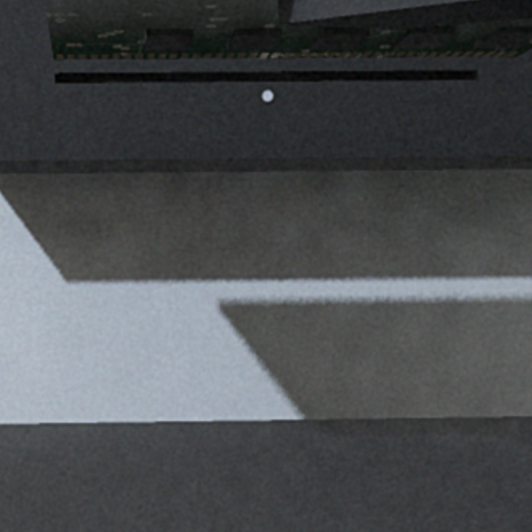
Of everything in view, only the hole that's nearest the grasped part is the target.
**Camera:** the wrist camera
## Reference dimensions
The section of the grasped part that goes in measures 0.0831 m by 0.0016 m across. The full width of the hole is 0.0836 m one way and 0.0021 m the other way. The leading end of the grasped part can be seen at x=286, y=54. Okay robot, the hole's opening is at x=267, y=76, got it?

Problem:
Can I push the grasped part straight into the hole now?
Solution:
Yes. It's lined up and straight, so slide it straight in.
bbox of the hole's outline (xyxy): [62, 69, 470, 83]
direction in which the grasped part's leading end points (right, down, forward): [-0.02, -0.06, 1.00]
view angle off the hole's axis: 16°
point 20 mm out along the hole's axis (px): x=288, y=50
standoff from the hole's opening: 18 mm
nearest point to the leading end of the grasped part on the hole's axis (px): x=285, y=54
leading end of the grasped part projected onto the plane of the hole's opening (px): x=268, y=76
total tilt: 0°
